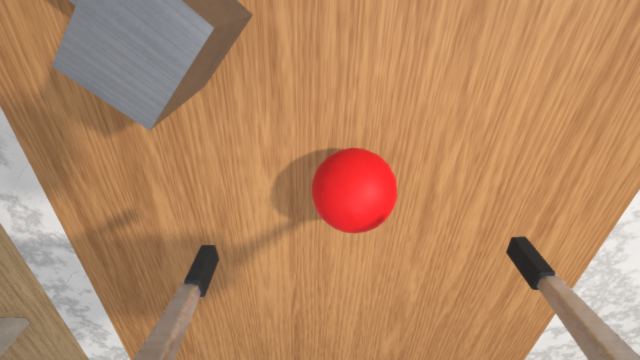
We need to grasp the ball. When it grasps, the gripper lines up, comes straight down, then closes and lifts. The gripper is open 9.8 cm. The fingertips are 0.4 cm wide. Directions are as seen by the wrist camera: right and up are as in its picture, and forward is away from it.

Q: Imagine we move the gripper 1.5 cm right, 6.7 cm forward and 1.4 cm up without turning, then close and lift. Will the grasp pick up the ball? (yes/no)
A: yes

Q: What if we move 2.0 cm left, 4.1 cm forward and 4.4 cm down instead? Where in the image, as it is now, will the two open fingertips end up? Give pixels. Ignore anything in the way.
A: (203, 325) and (411, 321)

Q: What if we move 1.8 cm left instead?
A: (164, 251) and (453, 244)

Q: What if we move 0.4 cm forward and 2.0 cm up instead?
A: (220, 194) and (501, 185)

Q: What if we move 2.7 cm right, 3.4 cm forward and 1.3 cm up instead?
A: (302, 205) and (522, 198)

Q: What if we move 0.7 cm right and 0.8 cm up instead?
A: (237, 227) and (528, 219)

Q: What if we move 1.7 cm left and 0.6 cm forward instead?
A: (176, 247) and (448, 240)

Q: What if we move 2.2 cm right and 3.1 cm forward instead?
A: (291, 235) and (516, 229)
